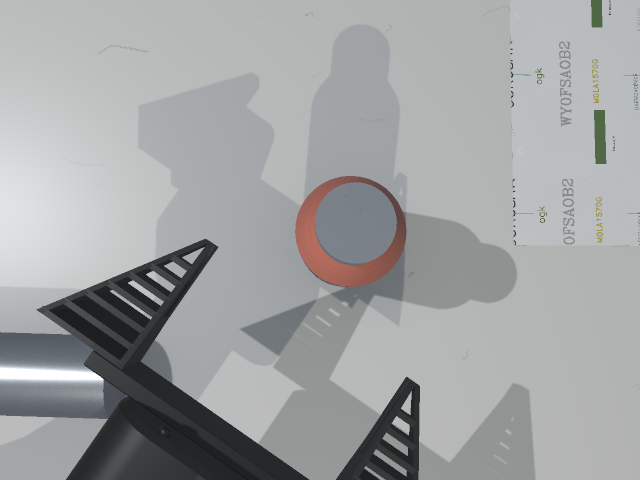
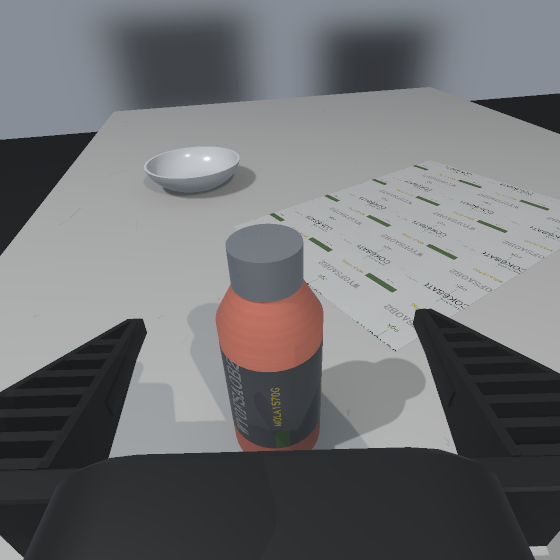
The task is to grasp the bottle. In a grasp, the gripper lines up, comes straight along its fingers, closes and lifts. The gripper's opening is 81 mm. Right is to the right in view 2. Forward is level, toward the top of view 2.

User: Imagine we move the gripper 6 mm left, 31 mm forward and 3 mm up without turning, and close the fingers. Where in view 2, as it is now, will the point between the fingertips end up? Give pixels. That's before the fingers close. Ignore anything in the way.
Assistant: [262, 257]

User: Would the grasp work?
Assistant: Yes.

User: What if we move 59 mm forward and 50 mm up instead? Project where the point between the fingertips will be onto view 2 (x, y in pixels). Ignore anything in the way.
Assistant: [273, 99]

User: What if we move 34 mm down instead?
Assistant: [282, 394]

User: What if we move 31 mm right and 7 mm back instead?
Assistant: [388, 334]

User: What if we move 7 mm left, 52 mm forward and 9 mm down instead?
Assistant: [263, 254]
